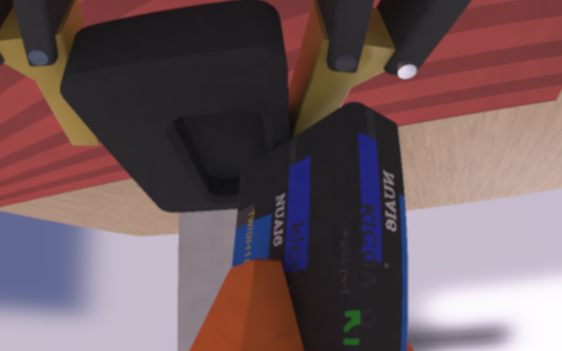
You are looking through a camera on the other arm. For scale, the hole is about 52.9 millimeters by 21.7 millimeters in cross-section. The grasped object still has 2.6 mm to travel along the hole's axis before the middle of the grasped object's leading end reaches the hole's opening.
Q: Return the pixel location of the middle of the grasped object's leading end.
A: [310, 150]
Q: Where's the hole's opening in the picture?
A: [230, 167]
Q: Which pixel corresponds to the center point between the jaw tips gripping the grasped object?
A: [299, 266]
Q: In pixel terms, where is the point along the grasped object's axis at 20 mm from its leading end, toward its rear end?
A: [309, 225]
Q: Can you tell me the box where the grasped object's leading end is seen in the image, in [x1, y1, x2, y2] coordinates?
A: [240, 98, 399, 185]
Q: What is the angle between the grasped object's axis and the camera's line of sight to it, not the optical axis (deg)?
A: 61.6 deg
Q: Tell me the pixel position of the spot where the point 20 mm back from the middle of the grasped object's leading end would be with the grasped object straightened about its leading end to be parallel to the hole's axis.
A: [319, 225]
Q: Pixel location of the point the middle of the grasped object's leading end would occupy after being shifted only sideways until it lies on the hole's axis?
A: [230, 175]
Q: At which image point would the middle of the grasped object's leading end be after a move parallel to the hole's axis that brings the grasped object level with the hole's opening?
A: [309, 141]
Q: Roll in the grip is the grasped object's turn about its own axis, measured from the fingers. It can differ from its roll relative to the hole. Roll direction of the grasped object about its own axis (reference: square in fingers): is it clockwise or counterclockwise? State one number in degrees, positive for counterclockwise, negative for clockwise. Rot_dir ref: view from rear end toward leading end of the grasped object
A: +0.2
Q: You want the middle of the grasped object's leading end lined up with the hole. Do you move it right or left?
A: Left
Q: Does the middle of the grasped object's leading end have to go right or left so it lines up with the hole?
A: Left
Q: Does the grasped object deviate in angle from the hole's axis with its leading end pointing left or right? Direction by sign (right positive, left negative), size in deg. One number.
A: +7.0
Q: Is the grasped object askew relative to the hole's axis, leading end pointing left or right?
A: Right
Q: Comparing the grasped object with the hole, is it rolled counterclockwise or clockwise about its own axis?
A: Clockwise
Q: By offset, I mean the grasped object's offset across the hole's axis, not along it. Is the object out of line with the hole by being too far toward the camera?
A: Yes
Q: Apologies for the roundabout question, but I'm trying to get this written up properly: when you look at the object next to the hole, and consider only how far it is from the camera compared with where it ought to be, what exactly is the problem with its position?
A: It's too close to the camera
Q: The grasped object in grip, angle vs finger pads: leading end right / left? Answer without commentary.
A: Right
